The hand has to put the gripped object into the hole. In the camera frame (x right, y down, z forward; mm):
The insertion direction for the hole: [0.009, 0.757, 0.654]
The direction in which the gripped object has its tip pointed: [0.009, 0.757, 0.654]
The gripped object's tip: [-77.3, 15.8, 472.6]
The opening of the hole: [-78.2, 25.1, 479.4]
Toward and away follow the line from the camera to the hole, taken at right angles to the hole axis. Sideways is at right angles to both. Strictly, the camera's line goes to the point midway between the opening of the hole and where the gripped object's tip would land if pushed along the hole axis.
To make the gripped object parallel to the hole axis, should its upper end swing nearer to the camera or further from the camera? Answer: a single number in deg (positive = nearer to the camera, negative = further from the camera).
0
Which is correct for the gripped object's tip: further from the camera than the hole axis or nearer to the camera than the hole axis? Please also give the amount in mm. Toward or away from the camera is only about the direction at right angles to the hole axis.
0.7 mm further
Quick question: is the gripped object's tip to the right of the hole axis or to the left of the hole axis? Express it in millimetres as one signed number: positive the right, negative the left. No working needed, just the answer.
1.2
